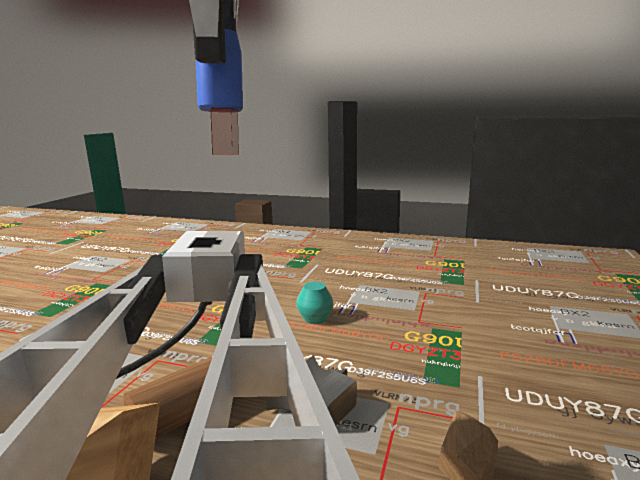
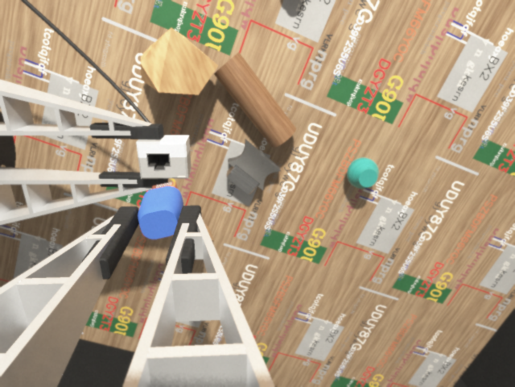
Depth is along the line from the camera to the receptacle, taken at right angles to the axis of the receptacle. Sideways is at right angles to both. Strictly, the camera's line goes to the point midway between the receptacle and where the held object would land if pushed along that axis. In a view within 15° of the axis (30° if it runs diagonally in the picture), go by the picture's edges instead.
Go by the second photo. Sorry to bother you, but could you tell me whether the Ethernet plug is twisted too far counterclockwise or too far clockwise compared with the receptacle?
Counterclockwise
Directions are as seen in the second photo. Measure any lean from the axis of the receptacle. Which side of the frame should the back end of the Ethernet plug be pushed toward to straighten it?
Left
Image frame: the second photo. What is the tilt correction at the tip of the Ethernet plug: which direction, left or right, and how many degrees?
Right, 5°
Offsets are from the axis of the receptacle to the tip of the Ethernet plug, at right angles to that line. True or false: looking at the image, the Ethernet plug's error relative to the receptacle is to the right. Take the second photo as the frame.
True
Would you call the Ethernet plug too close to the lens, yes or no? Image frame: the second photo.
No
